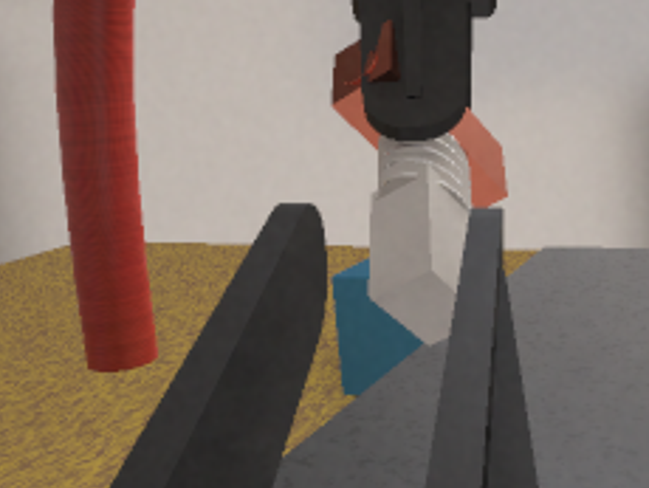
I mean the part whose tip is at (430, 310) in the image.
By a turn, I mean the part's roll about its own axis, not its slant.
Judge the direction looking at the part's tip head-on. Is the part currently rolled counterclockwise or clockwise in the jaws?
Counterclockwise
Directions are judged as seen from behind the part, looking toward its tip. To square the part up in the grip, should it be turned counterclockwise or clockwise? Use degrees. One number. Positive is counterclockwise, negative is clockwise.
+32
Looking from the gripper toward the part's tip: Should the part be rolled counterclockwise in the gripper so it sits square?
Yes
